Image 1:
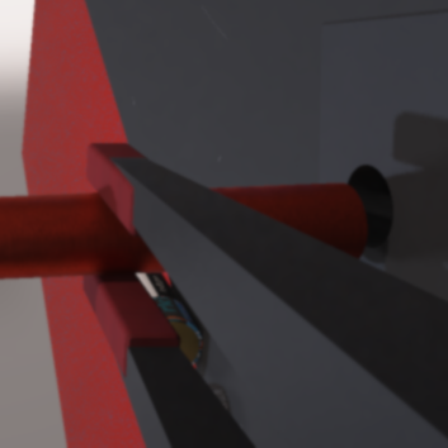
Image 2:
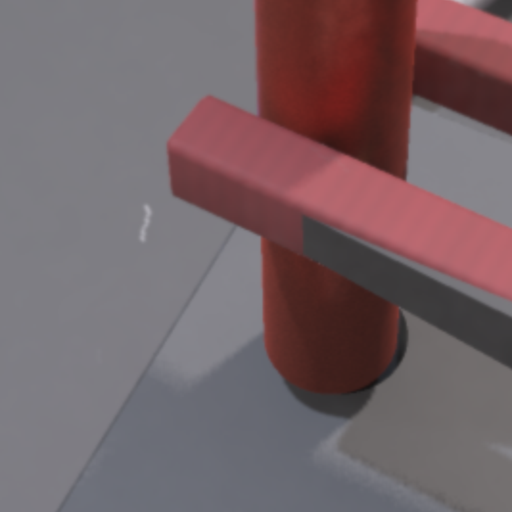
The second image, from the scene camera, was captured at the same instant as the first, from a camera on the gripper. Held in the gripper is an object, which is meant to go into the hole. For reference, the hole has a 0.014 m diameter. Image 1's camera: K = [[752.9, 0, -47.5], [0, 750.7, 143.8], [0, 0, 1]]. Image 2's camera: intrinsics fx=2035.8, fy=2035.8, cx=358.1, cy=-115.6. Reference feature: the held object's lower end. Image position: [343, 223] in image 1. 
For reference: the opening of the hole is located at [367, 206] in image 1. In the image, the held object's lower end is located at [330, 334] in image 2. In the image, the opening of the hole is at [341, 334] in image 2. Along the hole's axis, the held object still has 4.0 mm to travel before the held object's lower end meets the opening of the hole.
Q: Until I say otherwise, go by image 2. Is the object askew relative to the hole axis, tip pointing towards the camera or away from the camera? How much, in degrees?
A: 0°
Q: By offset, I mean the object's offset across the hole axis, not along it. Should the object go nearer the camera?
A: No
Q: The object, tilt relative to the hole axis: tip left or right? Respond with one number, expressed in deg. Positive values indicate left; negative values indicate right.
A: 0
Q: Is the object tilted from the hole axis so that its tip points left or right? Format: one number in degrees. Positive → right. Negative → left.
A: 0
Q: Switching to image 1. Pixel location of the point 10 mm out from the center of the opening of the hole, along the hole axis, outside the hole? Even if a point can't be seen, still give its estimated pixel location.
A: [308, 208]
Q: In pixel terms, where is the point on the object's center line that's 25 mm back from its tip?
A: [195, 229]
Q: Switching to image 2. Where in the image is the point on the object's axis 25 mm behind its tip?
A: [332, 191]
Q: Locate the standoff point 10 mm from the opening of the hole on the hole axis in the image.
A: [343, 281]
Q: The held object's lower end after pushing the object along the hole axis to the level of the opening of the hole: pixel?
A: [329, 355]
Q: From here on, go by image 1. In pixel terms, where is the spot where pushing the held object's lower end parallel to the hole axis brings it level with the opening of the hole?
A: [367, 222]
